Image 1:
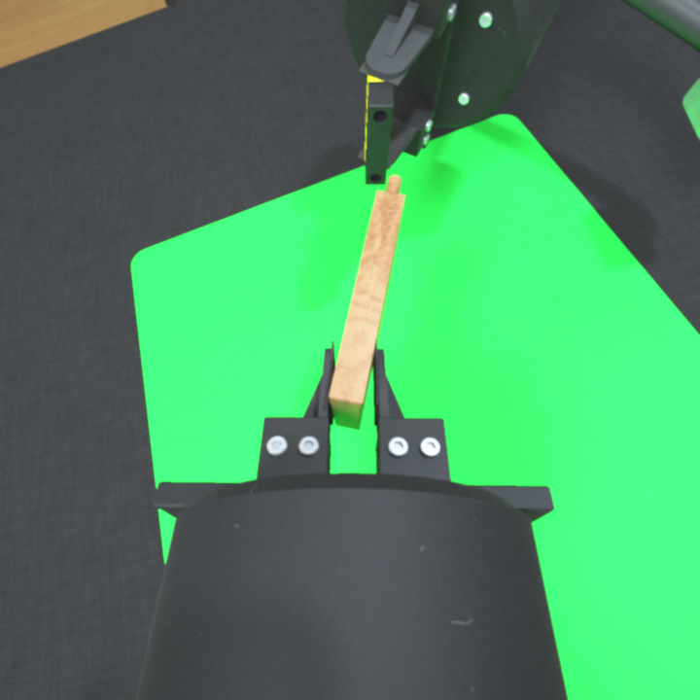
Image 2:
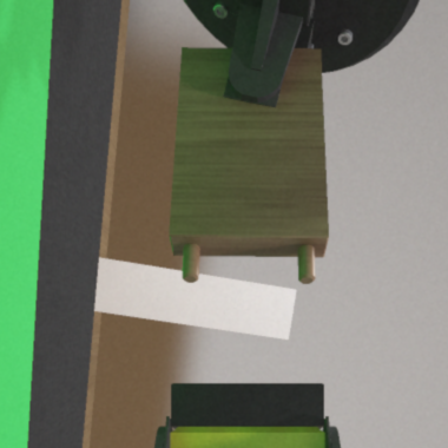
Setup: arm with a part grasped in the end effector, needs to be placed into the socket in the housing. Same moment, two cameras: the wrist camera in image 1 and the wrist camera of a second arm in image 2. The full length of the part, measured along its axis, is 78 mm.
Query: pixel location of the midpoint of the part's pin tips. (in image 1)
(391, 208)
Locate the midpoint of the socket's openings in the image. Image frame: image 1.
(377, 150)
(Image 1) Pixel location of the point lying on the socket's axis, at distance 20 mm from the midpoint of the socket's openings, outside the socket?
(378, 192)
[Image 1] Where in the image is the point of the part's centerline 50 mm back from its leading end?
(364, 334)
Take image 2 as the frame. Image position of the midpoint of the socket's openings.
(247, 385)
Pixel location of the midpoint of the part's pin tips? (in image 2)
(248, 280)
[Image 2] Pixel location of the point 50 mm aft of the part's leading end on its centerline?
(250, 131)
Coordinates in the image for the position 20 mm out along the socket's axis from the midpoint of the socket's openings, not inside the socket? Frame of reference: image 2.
(247, 312)
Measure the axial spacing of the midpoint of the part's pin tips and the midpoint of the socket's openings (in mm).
27.2 mm
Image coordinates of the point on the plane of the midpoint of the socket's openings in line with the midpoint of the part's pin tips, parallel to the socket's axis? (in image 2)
(248, 382)
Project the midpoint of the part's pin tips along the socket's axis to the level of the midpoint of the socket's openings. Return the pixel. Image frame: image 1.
(389, 149)
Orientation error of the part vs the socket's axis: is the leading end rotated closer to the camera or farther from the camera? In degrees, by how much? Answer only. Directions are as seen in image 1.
Farther, 2 deg
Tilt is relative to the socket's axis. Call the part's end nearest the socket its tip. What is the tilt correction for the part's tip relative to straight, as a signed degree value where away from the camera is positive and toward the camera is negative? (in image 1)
-2°
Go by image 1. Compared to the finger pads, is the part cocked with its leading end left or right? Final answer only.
Right
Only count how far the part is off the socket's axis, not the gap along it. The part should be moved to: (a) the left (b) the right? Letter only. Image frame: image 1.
a
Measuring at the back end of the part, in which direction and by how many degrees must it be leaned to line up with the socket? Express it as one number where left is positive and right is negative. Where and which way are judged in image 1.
-11°
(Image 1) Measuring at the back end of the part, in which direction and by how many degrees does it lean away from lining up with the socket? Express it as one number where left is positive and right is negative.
+11°
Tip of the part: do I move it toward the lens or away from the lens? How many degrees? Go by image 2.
Away from the lens, 11°
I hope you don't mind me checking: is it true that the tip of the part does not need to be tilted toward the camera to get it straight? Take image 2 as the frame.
Yes
